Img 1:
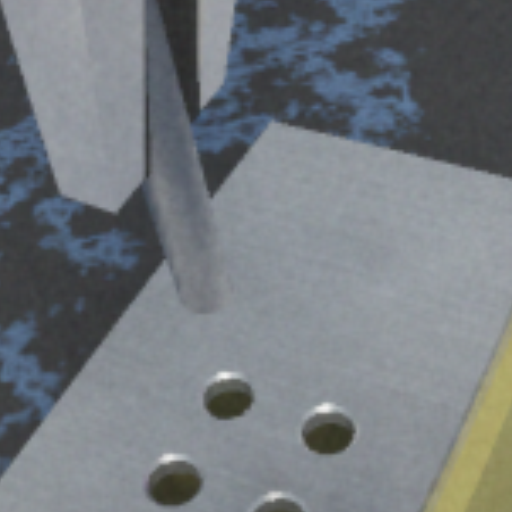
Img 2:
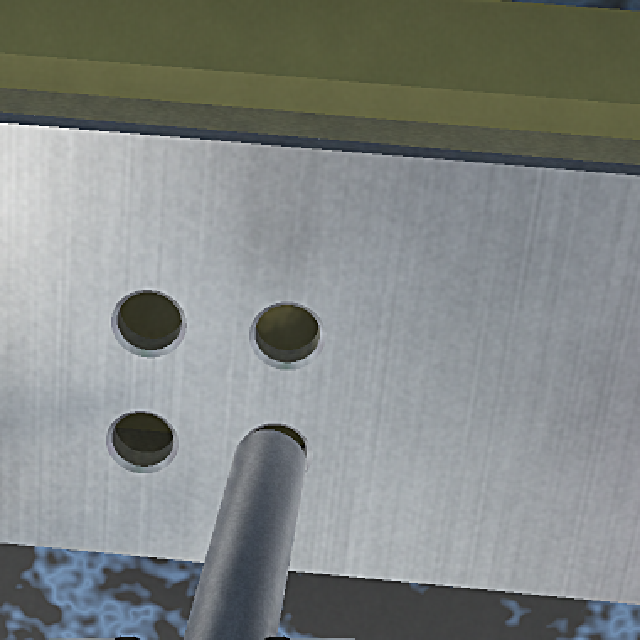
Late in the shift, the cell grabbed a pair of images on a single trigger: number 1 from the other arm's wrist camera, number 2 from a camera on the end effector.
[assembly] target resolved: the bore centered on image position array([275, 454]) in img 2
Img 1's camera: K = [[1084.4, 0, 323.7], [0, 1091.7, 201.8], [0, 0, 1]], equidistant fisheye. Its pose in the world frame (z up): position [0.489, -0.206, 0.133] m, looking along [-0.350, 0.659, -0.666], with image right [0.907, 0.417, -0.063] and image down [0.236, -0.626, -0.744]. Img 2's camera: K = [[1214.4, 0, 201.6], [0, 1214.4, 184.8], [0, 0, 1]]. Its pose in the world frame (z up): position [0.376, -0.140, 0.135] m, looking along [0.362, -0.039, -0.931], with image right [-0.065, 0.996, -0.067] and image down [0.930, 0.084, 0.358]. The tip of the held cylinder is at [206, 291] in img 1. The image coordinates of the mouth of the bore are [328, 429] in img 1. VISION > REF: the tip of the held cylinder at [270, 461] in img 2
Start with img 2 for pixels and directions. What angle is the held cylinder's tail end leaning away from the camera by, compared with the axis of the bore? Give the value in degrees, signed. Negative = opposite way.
0

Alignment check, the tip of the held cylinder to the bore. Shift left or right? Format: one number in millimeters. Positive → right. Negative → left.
0

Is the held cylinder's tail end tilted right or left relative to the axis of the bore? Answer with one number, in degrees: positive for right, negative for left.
-6

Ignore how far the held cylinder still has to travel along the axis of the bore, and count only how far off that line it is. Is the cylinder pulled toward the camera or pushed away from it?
pulled

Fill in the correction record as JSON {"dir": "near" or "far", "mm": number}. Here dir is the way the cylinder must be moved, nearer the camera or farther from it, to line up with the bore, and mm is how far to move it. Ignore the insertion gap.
{"dir": "far", "mm": 13}
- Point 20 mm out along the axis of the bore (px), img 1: [317, 323]
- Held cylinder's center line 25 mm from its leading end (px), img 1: [159, 135]
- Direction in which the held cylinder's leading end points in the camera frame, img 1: [0.10, 0.67, 0.74]
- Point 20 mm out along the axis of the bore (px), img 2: [273, 577]
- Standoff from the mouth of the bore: 21 mm
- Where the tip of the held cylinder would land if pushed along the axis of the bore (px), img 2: [273, 344]
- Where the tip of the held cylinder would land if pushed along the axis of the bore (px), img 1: [229, 405]

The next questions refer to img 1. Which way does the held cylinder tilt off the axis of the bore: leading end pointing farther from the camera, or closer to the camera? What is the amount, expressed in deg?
Farther, 6 degrees

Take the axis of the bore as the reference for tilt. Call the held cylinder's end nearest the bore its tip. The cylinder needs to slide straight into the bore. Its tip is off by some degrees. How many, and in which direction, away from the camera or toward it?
6 degrees, away from the camera.
